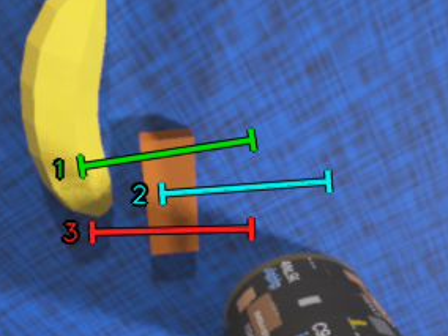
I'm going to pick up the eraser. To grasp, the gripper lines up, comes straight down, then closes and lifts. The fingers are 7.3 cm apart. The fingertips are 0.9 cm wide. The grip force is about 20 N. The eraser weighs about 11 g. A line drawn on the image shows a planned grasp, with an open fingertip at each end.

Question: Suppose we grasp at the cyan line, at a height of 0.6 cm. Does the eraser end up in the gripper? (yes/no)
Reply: no
